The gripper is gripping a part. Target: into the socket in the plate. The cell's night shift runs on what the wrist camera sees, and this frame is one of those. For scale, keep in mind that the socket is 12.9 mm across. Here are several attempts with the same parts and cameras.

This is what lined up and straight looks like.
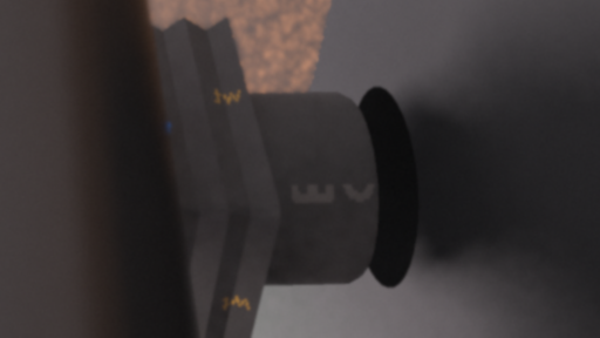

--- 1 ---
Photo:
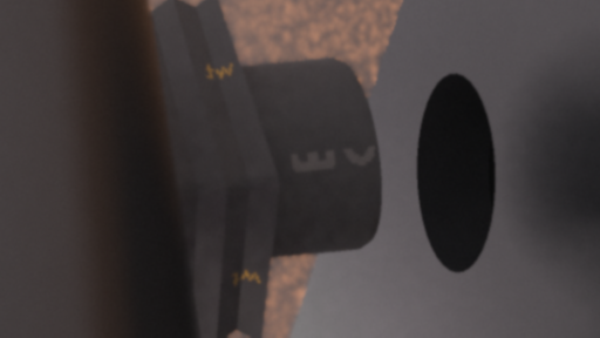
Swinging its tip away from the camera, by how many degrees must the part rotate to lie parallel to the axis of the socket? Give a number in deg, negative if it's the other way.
2
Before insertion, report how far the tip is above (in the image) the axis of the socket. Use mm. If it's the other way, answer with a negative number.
1
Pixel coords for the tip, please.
[350, 151]
